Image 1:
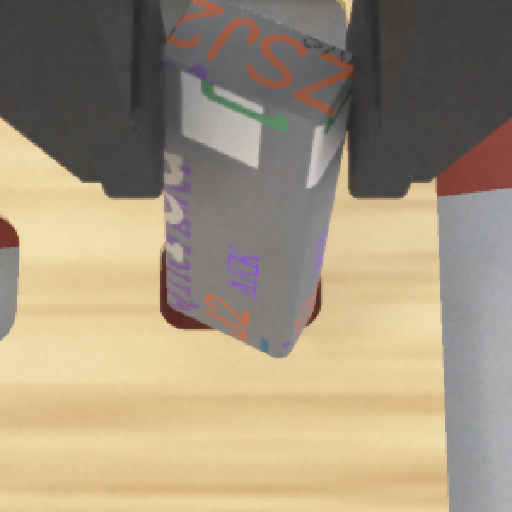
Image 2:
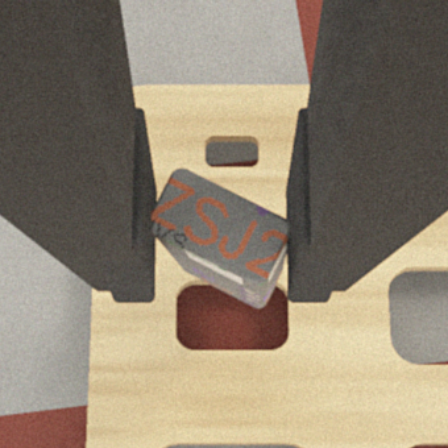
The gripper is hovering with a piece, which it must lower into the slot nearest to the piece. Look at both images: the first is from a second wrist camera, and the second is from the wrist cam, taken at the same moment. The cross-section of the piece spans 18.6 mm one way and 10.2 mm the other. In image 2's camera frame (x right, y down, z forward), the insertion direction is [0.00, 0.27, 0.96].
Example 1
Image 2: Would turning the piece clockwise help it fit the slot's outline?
No.

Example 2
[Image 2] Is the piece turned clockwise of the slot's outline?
Yes.

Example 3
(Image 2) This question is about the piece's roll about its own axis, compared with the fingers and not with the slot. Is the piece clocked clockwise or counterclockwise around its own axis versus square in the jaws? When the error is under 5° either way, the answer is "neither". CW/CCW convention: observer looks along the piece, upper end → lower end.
clockwise

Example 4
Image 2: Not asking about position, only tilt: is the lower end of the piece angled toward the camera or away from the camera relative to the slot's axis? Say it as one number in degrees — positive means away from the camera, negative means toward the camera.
+14

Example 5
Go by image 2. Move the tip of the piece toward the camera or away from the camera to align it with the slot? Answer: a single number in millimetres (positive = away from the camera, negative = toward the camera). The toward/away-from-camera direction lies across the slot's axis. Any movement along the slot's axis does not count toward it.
-6.5

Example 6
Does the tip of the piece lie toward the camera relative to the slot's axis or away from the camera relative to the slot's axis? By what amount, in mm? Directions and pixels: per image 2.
away, 6.5 mm

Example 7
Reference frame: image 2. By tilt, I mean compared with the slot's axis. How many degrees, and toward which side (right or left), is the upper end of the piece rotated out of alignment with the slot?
2° to the left

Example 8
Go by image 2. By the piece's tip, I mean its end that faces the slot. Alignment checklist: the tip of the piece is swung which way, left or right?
right
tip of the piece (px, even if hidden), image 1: x=240, y=304
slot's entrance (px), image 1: x=240, y=279
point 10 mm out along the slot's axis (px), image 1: x=239, y=261
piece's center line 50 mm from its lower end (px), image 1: x=256, y=88
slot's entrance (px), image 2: x=232, y=315
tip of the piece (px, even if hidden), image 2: x=232, y=267
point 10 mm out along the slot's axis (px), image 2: x=233, y=300
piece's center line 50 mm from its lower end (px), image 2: x=220, y=231
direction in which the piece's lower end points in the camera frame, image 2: [0.04, 0.03, 1.00]
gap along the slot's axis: 11.6 mm
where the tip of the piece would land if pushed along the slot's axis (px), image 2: x=231, y=285
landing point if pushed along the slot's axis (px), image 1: x=241, y=322

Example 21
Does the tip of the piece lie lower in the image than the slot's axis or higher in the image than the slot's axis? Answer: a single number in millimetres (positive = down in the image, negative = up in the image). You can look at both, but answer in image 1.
+6.5

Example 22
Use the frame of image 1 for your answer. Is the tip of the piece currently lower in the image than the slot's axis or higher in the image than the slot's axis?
lower
